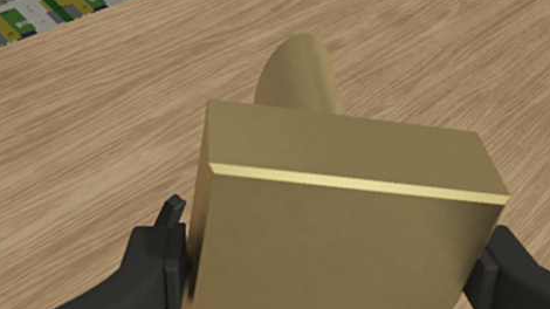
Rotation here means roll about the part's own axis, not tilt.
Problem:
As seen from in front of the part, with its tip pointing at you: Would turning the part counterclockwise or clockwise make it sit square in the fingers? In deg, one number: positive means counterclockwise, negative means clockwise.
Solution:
-9
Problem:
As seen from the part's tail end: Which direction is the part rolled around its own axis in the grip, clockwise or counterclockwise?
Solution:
Clockwise
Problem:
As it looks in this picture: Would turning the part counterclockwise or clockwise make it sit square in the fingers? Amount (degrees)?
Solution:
9 deg counterclockwise
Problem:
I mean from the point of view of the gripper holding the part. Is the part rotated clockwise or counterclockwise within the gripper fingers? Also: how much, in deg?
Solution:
9 deg clockwise
